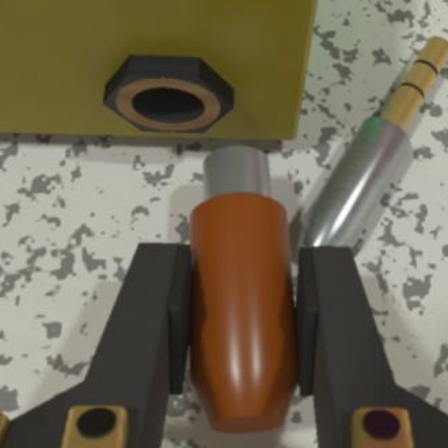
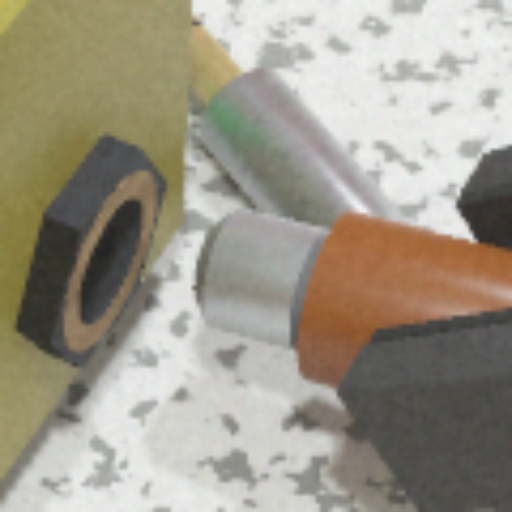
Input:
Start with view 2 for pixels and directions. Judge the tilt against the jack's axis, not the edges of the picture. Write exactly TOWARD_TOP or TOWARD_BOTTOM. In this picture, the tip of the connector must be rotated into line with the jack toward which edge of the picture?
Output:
TOWARD_TOP
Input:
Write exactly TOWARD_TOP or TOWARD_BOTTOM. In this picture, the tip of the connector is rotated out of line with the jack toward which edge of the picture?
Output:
TOWARD_BOTTOM
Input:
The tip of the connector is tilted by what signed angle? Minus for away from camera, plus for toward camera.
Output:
-3°
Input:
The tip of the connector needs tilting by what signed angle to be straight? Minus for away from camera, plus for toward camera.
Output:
+3°
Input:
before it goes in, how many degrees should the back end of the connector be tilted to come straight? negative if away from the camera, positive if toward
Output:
-3°
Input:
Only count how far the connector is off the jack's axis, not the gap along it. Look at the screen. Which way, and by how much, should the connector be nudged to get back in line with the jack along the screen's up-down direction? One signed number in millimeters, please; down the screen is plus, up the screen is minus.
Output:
+3.9 mm
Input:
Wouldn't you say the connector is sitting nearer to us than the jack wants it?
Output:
No
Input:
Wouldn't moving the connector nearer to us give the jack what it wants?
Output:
Yes
